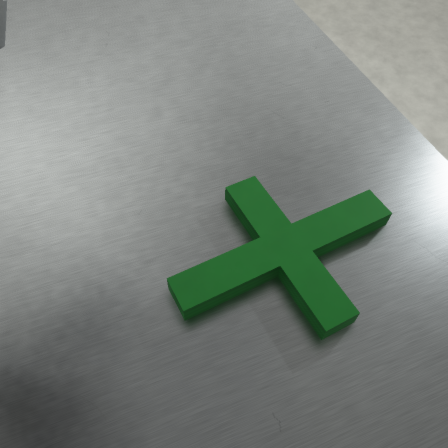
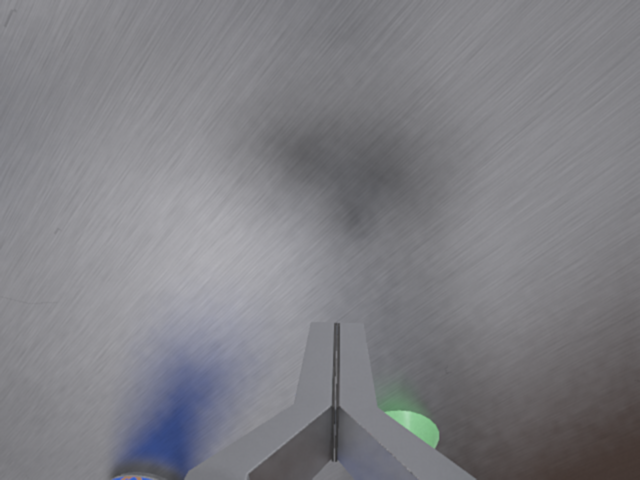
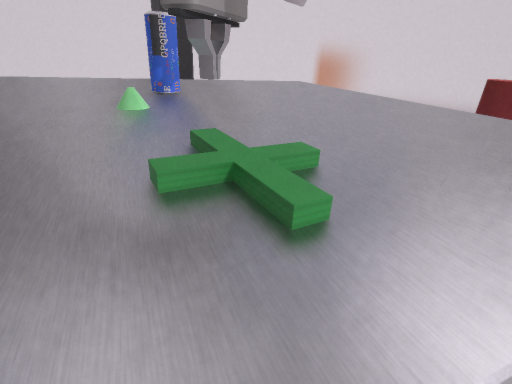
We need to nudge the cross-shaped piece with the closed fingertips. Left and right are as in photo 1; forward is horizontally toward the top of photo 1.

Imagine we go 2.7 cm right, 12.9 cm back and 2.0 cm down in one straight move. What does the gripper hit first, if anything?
Nothing
